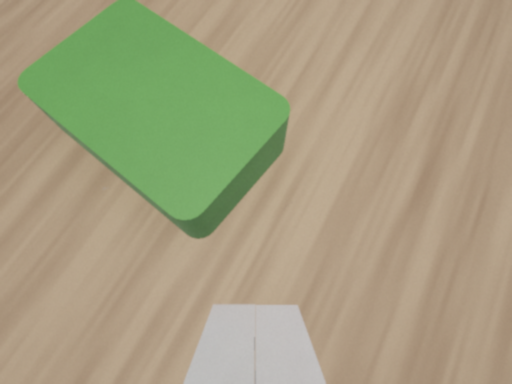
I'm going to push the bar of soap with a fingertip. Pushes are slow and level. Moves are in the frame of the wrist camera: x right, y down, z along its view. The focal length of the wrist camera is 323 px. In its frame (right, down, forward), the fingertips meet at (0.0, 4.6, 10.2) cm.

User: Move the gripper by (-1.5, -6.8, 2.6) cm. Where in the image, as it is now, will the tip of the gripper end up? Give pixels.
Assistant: (216, 137)

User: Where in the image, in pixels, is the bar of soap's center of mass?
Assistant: (161, 114)

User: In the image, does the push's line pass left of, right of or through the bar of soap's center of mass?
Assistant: Right of it

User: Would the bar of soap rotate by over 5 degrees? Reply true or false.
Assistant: true

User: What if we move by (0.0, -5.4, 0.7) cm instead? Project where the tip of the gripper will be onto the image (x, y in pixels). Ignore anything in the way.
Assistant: (255, 169)
